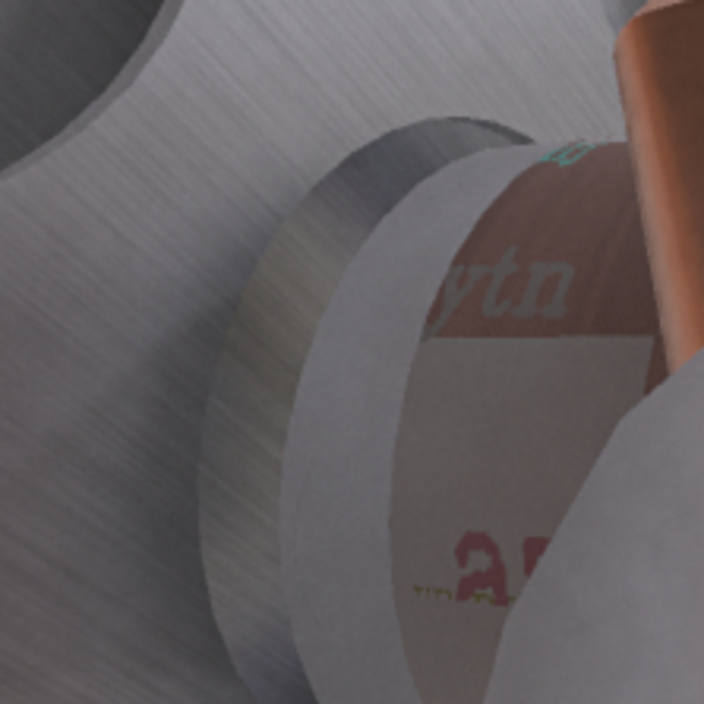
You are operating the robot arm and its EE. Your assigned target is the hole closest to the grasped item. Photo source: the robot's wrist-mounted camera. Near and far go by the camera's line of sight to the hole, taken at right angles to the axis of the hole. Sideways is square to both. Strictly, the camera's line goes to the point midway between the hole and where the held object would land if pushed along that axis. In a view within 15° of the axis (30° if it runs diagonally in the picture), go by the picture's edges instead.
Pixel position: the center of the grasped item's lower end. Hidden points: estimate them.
(508, 438)

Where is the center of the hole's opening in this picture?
(464, 413)

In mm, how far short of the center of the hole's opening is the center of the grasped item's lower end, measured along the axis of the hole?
9.3 mm

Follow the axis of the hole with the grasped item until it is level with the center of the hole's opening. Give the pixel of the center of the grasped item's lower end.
(441, 436)

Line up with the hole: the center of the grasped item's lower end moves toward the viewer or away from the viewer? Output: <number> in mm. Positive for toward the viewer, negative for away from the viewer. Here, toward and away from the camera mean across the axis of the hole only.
-3.1

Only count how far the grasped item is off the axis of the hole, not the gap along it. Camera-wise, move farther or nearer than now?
Farther

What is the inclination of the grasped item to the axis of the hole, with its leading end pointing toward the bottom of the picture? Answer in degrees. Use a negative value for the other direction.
0
